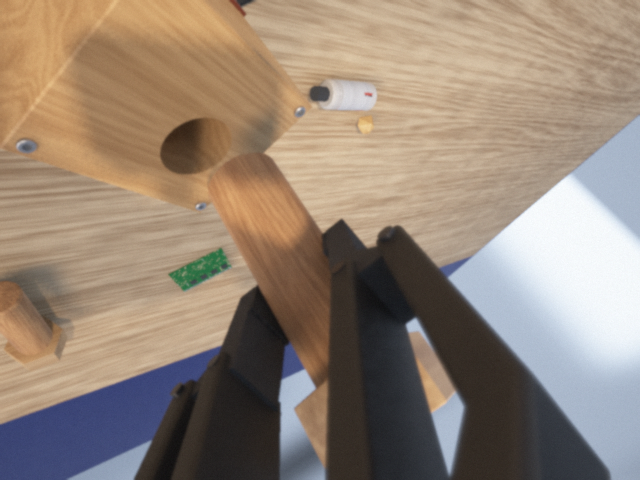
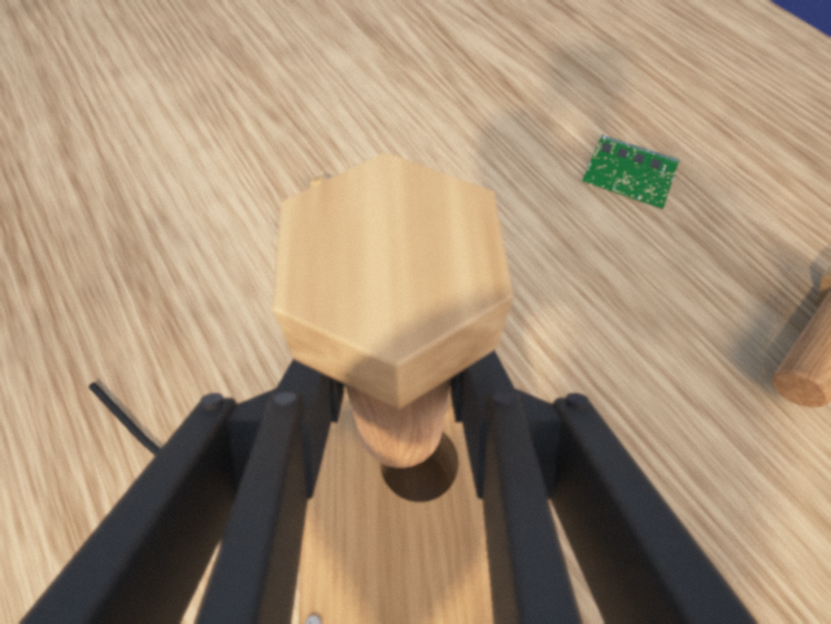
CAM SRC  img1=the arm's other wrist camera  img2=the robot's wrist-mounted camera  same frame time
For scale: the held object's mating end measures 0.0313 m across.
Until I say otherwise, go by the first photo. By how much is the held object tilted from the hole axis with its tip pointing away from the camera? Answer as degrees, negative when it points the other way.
0
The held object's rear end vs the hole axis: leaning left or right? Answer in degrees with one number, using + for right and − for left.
1
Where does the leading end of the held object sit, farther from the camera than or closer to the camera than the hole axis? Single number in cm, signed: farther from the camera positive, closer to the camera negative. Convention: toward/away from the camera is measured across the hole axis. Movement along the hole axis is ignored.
0.5
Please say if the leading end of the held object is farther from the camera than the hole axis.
yes
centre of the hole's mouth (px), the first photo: (197, 147)
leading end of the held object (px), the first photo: (240, 177)
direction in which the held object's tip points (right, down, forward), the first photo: [-0.50, -0.77, 0.39]
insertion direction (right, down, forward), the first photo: [-0.49, -0.78, 0.39]
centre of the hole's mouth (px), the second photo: (419, 461)
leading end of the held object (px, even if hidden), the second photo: (400, 426)
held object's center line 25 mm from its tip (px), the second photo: (399, 403)
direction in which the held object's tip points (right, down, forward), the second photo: [0.01, 0.49, 0.87]
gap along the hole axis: 2.1 cm
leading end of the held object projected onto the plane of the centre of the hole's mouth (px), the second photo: (400, 442)
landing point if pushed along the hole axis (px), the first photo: (220, 143)
